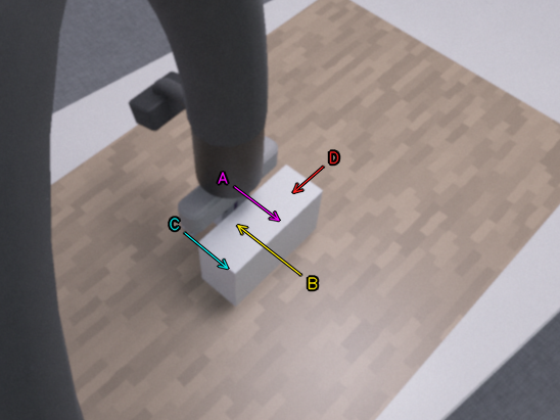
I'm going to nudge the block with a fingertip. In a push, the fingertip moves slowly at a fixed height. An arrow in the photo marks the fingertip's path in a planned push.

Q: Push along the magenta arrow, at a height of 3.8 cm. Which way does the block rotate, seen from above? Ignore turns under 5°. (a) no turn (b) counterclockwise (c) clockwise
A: c
